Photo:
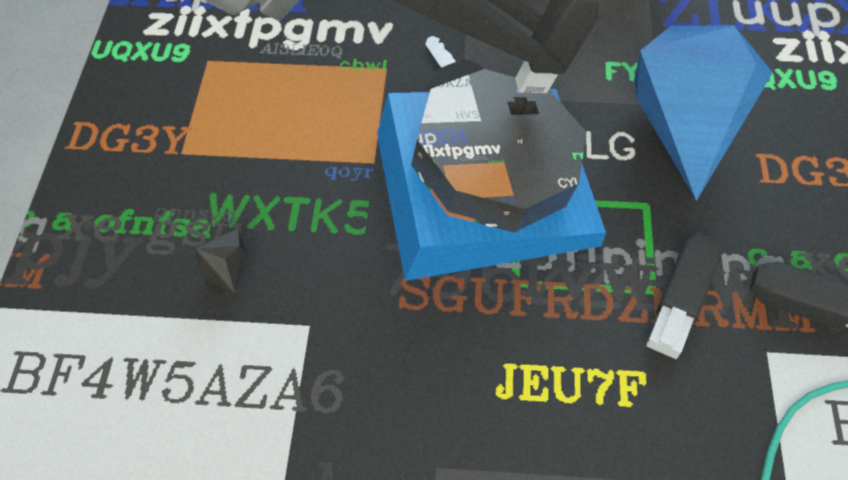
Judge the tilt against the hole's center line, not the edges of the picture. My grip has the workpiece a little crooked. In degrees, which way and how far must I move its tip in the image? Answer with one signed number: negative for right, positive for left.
-5.7°

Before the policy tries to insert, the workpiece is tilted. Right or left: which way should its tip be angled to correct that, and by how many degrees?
Right, 5.7 degrees

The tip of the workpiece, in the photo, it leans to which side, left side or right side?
left

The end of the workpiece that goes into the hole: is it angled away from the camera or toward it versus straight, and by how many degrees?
Away from the camera, 3.0°

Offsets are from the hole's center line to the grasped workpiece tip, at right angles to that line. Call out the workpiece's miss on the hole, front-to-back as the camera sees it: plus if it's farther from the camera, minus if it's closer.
+2 mm
